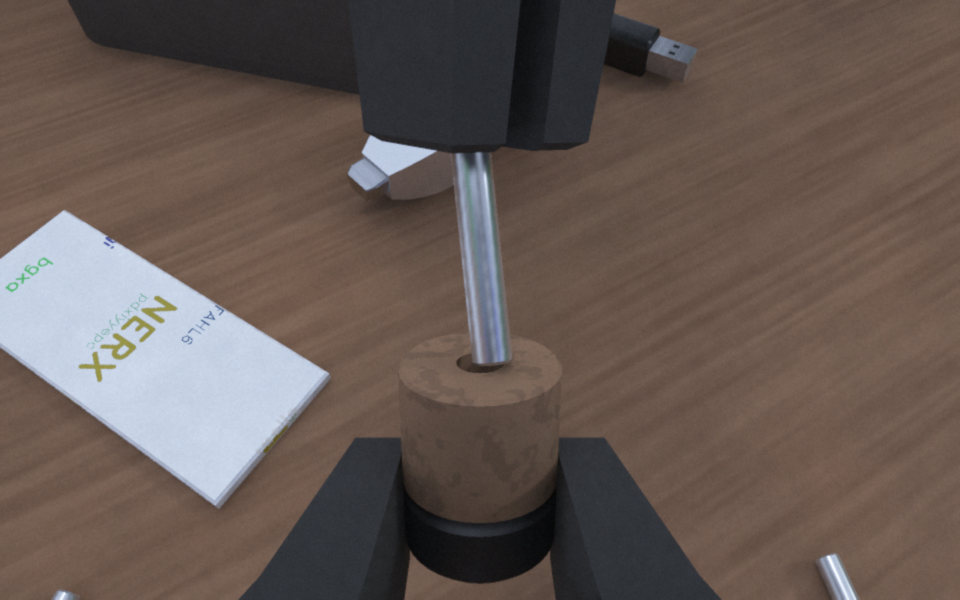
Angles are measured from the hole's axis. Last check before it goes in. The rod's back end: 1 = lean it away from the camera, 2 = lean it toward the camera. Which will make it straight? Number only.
2
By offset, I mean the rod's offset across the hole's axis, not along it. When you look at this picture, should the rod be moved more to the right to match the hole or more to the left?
left
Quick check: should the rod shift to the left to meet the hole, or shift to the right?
It should shift to the left.
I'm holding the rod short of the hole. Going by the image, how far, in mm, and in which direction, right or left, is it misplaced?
1.4 mm, right
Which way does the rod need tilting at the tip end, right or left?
Left
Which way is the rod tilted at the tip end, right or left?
Right
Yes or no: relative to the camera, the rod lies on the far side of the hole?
No
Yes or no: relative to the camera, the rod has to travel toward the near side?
No
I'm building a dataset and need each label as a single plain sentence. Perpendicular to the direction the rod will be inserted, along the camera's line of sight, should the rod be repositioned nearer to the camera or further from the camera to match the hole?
It should be repositioned further from the camera.
